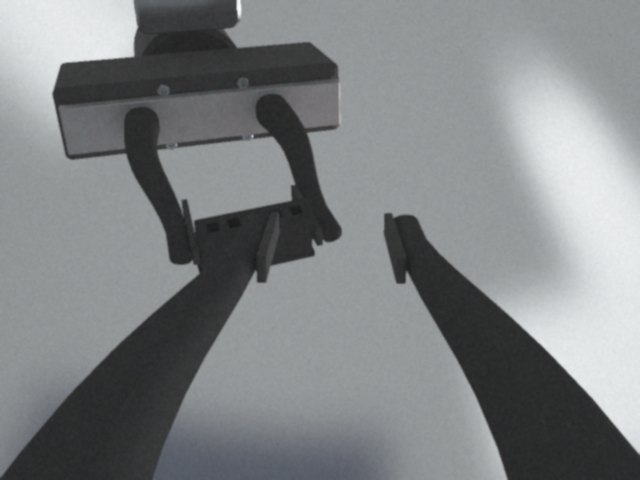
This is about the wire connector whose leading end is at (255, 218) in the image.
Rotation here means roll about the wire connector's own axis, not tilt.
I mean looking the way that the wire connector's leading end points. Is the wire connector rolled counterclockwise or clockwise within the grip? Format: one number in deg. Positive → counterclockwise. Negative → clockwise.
-4
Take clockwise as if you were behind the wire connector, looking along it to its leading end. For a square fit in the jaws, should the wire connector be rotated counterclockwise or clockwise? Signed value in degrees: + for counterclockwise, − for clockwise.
4
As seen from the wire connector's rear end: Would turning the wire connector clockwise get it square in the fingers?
No
